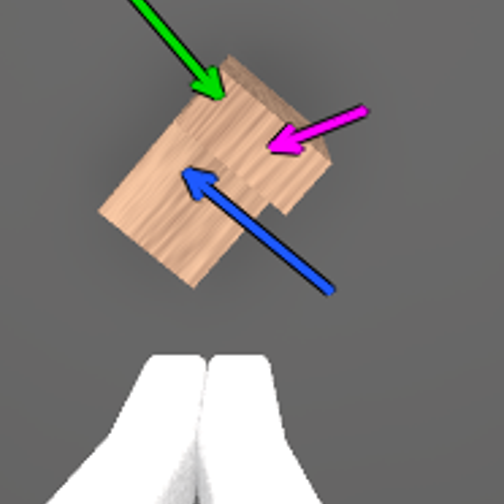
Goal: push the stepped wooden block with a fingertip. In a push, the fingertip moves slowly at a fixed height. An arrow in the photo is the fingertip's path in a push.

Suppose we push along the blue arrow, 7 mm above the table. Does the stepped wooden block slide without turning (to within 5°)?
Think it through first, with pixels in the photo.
The push goes from (329, 289) to (188, 173).
In the photo, it goes mostly left.
The center of mass is at (228, 155). Projected to the push's height, it's at (230, 148).
The push's line passes below the center of mass.
Pushing left, below the center of mass, turns it clockwise.
Answer: No
